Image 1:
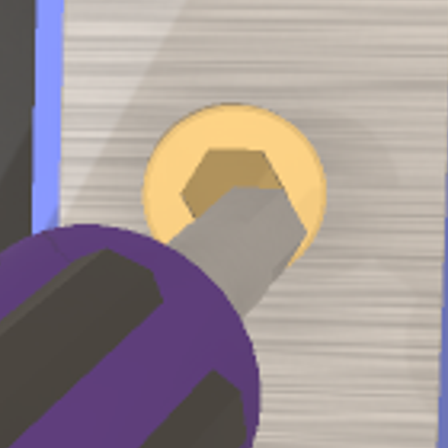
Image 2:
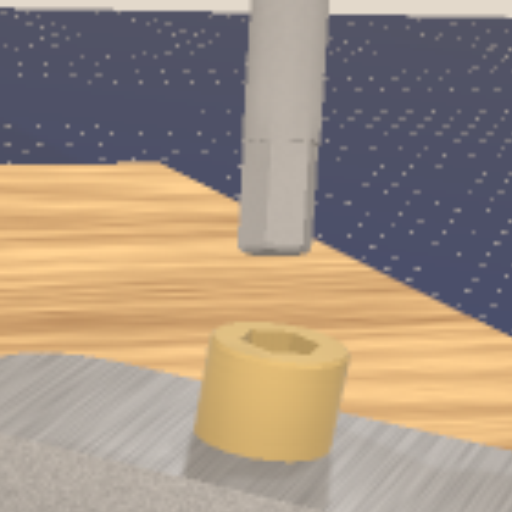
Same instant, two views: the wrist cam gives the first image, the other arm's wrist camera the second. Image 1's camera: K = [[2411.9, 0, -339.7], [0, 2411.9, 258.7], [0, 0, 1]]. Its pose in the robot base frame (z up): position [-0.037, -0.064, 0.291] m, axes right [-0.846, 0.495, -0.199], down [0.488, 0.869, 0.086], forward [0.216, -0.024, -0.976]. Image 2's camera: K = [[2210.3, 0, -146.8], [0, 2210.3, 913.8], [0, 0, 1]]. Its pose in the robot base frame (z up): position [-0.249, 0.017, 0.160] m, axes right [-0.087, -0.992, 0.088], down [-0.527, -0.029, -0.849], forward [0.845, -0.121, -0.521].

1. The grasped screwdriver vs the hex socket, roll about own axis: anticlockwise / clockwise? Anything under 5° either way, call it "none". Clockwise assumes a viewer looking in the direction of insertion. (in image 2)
none
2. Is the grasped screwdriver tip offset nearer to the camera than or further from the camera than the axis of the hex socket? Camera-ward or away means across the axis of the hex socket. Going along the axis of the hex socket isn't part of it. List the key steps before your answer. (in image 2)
Tip at (274, 253), hex socket at (280, 342)
Gap along the axis ≈ 8.8 mm
Pushed straight in, it lands at (257, 341)
Its miss has a component of 3.3 px nearer to the camera
Scale that way ≈ 2.84 px/mm
Offset = 3.3 / 2.84 = 1.2 mm
So: Nearer
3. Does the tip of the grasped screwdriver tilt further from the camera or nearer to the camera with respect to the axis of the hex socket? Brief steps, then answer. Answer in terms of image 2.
If it were straight, the grasped screwdriver would be seen about 76° from end-on
It's seen about 96° from end-on
Its tail end leans 96 - 76 = 20° further from the camera, so its tip points nearer to the camera
So: Nearer
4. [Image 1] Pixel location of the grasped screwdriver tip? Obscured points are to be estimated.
(260, 227)
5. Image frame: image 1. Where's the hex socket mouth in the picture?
(234, 195)
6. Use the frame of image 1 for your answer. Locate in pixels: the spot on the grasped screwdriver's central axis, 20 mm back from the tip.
(178, 306)
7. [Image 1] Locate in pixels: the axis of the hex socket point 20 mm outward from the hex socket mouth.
(243, 212)
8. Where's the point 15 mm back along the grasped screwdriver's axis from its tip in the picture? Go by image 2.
(284, 90)
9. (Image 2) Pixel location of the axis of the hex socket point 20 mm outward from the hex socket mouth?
(320, 134)
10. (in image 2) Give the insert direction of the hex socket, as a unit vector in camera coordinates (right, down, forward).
[-0.09, 0.85, 0.52]
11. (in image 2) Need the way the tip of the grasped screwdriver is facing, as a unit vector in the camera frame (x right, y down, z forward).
[-0.03, 0.98, 0.18]
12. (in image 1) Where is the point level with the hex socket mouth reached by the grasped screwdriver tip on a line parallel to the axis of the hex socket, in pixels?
(255, 219)
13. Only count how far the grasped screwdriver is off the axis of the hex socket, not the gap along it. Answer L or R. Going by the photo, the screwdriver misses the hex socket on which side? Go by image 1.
R
